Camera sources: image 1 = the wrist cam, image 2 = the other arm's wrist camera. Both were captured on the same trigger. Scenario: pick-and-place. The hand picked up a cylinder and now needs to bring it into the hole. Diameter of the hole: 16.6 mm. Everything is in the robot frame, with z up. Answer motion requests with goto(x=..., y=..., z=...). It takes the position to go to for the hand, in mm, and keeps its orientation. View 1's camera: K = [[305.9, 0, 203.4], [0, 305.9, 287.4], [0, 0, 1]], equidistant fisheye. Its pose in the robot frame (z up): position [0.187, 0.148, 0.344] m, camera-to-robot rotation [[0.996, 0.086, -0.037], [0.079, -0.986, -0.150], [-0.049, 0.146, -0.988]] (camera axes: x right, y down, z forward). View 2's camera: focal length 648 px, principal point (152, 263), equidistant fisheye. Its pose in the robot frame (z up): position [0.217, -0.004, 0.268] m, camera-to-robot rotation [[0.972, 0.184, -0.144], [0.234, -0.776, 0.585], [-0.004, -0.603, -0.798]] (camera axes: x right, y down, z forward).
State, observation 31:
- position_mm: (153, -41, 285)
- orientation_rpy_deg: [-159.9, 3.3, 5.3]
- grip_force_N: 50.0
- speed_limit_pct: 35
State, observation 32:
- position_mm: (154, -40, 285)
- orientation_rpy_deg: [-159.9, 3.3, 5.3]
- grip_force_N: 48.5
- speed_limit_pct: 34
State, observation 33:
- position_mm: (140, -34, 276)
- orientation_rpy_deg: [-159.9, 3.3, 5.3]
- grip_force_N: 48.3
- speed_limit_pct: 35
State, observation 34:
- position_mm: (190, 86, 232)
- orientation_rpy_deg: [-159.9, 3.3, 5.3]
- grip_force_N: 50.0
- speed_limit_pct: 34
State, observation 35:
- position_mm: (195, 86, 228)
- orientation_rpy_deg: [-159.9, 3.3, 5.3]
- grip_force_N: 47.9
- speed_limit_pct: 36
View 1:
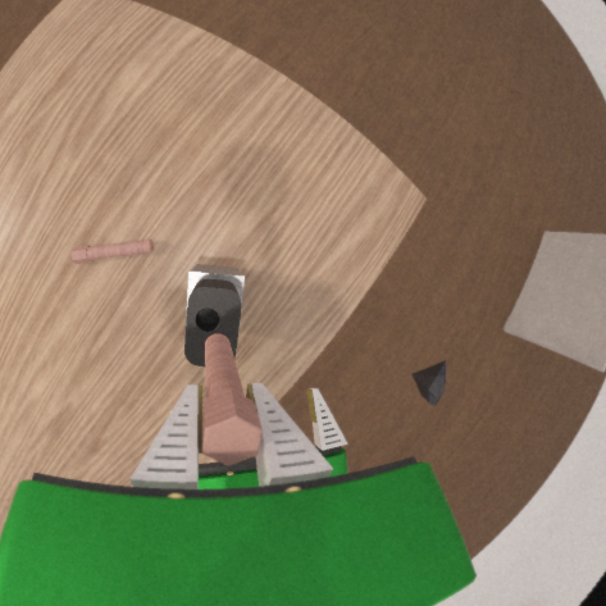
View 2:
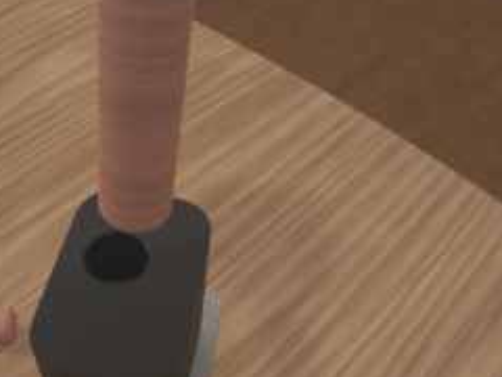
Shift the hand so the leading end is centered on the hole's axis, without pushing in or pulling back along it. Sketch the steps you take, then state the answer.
Now at (195, 86, 228)
Move by (-8, 8, 0)
x: 195 - 8 = 187
y: 86 + 8 = 94
z: 228 + 0 = 228
Answer: goto(x=187, y=94, z=228)
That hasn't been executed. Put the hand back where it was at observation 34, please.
goto(x=190, y=86, z=232)
